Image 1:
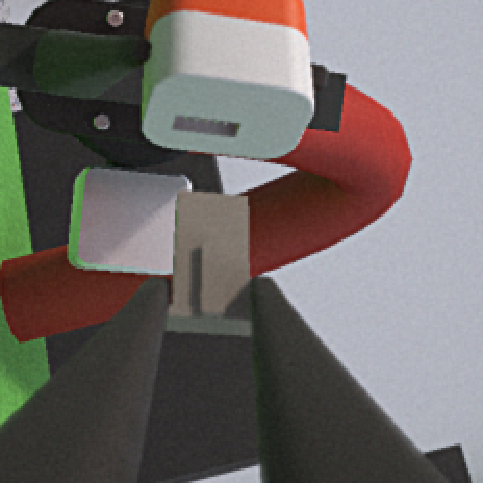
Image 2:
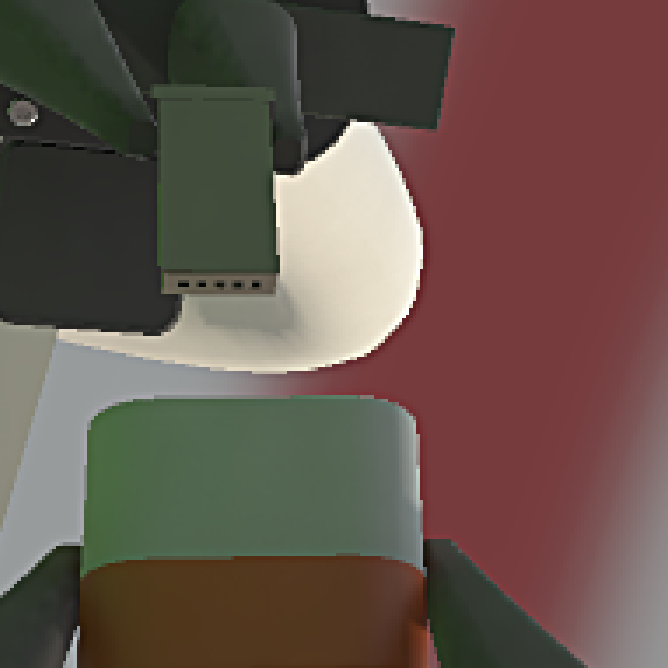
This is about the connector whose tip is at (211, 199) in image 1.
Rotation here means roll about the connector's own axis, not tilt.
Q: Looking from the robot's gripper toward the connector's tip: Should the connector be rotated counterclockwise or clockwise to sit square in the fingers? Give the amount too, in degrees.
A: 8° counterclockwise

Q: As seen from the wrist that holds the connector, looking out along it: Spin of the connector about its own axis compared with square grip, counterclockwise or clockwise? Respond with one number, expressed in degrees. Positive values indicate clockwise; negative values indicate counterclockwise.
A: +8

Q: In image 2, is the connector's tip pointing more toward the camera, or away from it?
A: Toward

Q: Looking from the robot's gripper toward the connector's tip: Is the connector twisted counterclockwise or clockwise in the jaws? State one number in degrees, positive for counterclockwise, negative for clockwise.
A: -8
